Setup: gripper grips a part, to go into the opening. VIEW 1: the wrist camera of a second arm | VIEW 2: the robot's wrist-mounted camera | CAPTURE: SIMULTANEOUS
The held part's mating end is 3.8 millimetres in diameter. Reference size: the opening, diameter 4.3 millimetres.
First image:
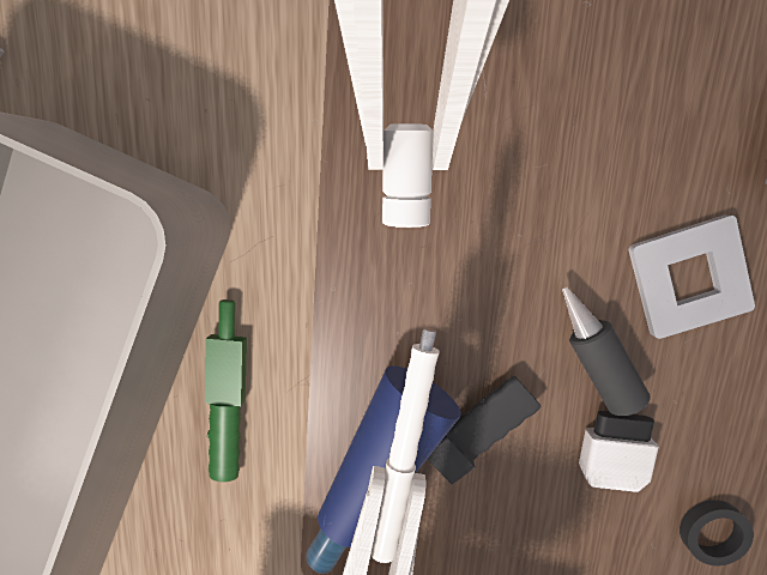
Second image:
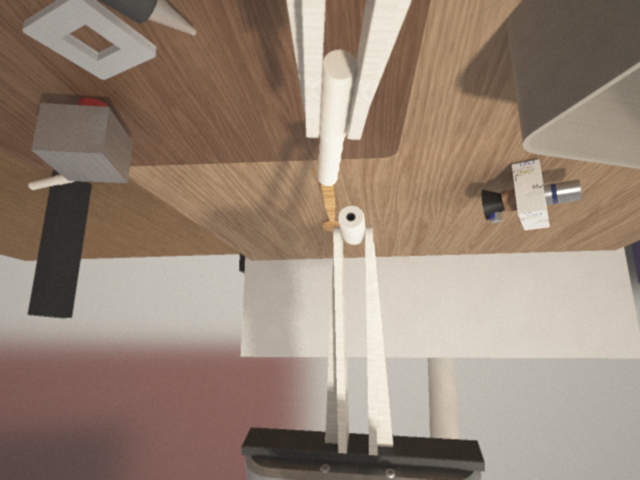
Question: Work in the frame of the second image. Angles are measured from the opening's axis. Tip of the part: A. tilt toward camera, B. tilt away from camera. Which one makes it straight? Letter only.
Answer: A

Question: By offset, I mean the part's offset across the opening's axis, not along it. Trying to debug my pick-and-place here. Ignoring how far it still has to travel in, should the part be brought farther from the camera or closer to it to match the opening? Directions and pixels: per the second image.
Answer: Closer

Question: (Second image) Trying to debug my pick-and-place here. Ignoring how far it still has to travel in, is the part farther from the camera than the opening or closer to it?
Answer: Farther

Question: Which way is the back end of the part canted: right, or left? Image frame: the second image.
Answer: It's canted right.

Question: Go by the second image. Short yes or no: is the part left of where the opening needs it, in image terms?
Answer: Yes

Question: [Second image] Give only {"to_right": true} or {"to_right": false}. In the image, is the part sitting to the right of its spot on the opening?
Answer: {"to_right": false}
